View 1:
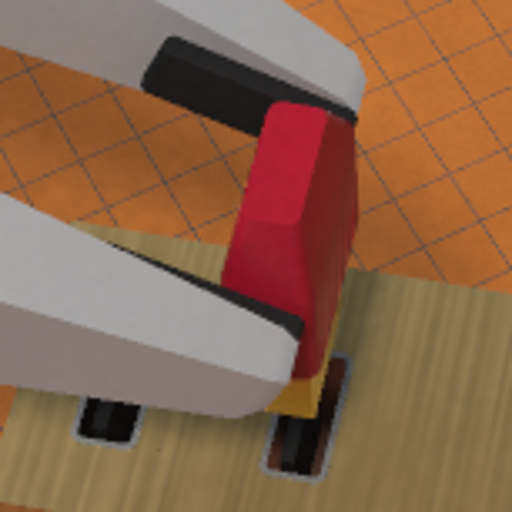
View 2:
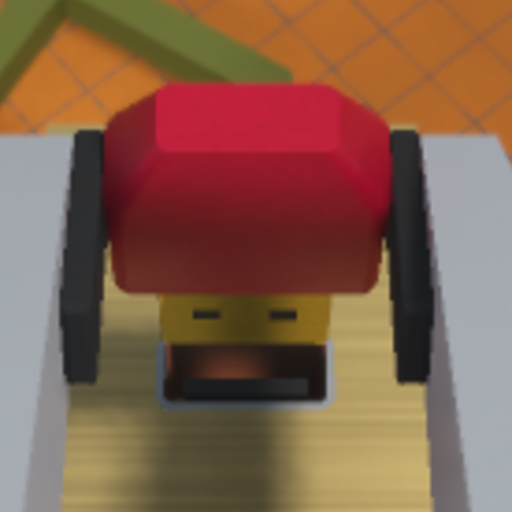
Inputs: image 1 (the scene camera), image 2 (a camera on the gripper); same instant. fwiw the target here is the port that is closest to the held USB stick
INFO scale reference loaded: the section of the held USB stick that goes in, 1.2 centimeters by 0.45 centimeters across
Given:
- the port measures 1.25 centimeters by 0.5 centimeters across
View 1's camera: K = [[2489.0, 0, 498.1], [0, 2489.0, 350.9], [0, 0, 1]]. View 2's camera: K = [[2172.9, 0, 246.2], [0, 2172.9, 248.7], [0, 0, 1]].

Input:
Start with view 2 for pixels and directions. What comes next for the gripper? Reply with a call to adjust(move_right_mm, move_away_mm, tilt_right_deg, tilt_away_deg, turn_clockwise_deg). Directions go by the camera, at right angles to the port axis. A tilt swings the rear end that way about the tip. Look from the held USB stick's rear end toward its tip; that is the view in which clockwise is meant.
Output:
adjust(0.0, -0.2, 0, 0, 0)
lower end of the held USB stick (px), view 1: (304, 357)
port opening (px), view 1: (307, 413)
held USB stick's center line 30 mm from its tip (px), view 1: (285, 167)
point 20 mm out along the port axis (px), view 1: (296, 301)
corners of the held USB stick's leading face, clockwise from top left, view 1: (294, 294), (343, 303), (314, 420), (263, 412)
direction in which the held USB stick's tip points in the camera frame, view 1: [-0.02, 0.49, 0.87]
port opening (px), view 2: (245, 371)
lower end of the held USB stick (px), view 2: (244, 316)
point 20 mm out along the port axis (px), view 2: (245, 266)
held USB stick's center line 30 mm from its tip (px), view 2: (247, 123)
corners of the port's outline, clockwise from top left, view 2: (164, 341), (326, 341), (327, 402), (163, 402)
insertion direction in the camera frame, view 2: [0.00, 0.41, 0.91]
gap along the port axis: 11 mm
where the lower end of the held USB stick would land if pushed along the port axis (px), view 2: (244, 369)
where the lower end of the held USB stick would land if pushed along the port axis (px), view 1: (309, 413)

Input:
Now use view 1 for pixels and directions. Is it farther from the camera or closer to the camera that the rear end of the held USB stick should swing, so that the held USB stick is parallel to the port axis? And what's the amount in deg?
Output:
0 deg
